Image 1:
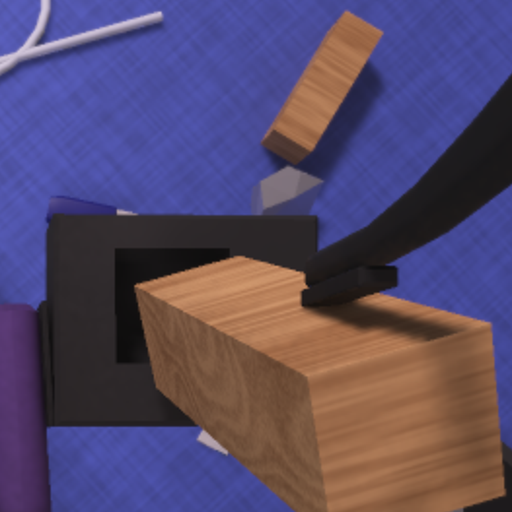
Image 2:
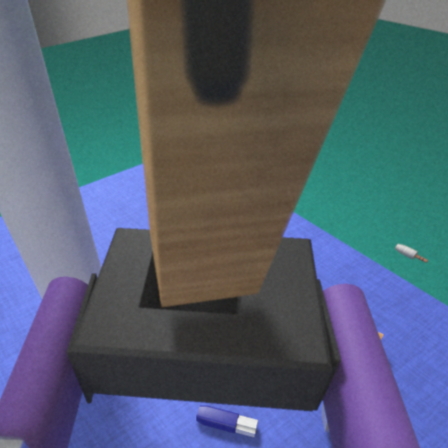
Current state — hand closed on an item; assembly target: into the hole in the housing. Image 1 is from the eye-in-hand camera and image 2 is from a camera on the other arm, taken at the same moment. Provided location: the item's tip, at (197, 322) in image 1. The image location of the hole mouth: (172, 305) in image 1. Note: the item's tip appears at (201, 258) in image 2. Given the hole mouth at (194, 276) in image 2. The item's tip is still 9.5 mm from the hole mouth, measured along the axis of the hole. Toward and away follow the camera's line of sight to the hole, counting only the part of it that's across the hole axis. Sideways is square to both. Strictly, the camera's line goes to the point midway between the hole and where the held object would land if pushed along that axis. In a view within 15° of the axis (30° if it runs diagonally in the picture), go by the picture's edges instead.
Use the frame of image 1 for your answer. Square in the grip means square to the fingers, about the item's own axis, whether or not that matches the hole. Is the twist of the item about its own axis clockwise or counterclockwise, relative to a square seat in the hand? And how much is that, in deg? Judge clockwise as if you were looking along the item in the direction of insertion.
Counterclockwise, 17°
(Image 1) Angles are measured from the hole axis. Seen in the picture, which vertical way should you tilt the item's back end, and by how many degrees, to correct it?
Up, 18°
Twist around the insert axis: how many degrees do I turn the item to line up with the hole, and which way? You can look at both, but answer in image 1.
16°, clockwise
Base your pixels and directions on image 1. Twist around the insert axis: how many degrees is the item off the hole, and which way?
16°, counterclockwise
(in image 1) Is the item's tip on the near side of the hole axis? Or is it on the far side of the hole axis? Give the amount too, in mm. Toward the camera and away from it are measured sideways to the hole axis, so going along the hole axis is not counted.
Far side, 0.1 mm
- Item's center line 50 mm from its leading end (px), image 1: (333, 396)
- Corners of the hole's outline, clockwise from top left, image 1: (114, 248), (229, 248), (231, 363), (115, 363)
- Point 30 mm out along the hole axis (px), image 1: (219, 281)
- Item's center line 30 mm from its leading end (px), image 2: (215, 147)
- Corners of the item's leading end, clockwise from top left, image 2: (148, 225), (237, 215), (257, 293), (161, 306)
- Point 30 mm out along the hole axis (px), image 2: (193, 156)
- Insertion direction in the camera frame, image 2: [0.00, 0.65, 0.76]
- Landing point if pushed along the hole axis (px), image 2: (201, 289)
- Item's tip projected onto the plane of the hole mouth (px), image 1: (183, 327)
